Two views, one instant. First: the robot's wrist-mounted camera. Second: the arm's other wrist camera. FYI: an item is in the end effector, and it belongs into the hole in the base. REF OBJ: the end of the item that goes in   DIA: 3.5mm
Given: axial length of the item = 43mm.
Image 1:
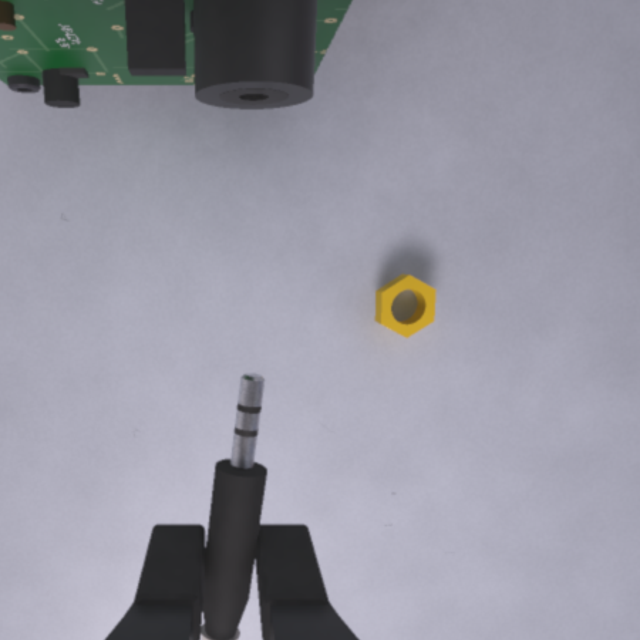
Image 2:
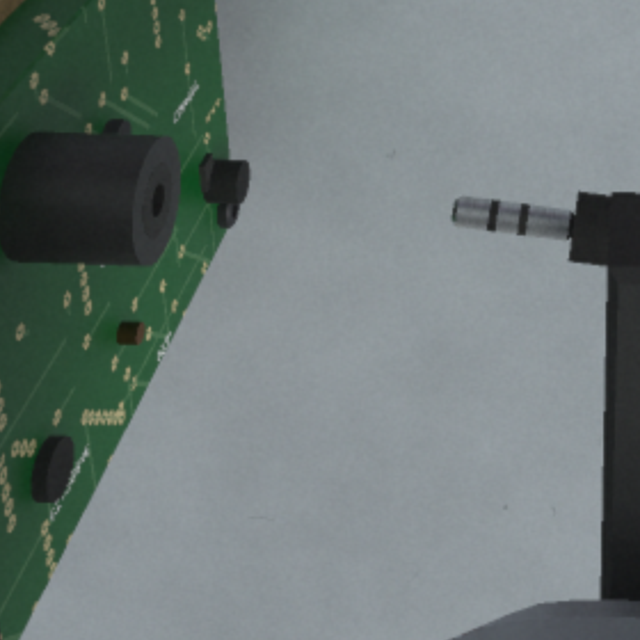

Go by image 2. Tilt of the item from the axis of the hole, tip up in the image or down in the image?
Up
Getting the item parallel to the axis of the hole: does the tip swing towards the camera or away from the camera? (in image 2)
Away
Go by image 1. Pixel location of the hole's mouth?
x=253, y=96
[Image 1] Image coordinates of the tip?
x=253, y=374
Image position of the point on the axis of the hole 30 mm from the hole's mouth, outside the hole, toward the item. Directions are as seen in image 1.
x=250, y=341
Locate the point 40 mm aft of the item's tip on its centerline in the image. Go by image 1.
x=222, y=616
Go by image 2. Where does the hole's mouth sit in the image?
x=157, y=200
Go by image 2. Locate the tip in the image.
x=453, y=210
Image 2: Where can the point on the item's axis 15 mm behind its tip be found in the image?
x=581, y=227
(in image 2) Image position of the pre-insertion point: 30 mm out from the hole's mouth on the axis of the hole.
x=415, y=209
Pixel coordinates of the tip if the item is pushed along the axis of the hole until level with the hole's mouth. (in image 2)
x=155, y=200
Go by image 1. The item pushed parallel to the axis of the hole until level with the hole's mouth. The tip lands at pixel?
x=257, y=95
